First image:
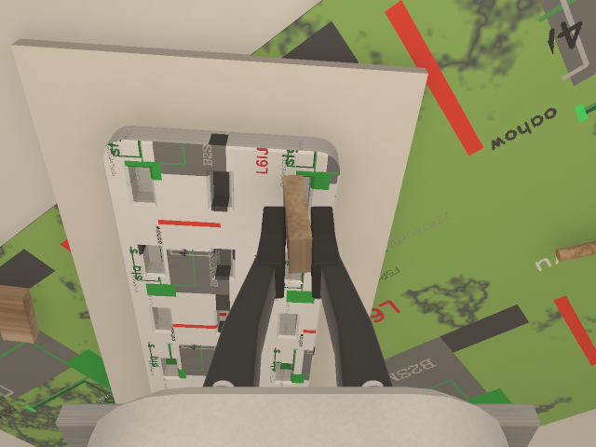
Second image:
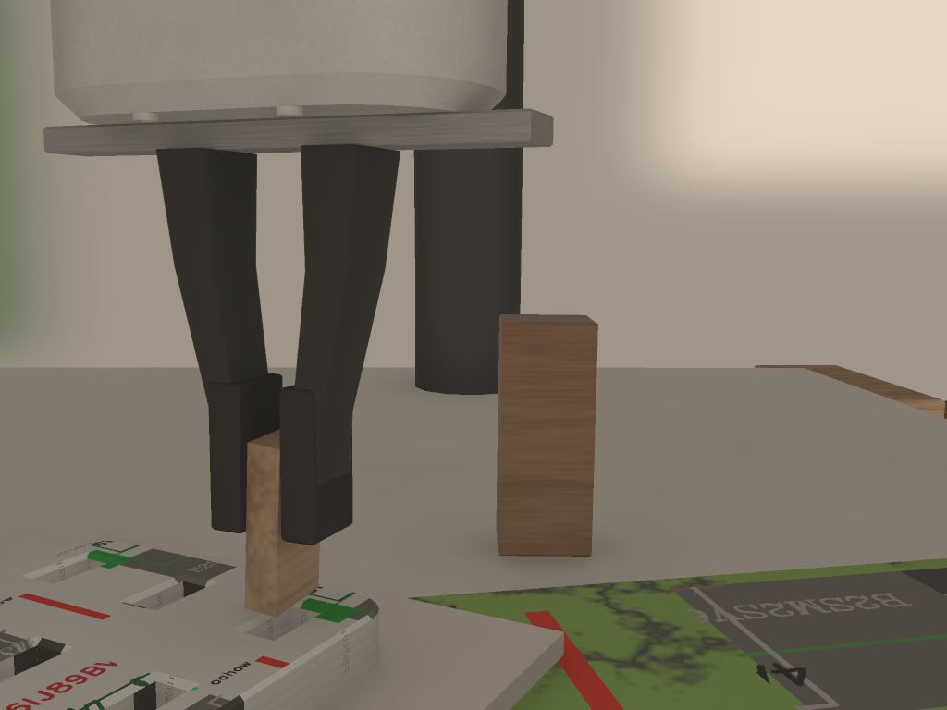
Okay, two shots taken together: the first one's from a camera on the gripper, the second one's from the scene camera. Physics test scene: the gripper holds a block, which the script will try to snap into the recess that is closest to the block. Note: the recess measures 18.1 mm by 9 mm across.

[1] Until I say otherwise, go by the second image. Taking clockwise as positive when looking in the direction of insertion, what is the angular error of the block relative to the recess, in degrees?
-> -4°

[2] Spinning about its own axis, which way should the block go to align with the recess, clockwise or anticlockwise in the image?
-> It should go clockwise.

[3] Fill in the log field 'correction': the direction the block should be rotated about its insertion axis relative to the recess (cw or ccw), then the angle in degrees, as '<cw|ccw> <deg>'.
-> cw 4

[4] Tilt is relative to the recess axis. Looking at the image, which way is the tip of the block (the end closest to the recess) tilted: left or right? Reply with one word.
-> left

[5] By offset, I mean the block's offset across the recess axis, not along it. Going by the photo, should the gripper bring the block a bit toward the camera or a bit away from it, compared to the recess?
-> A bit toward the camera, 5 mm.

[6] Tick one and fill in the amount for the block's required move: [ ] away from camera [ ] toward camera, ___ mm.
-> Toward camera, 5 mm

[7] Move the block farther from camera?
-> No

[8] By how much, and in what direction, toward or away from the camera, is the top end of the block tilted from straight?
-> 5° toward the camera
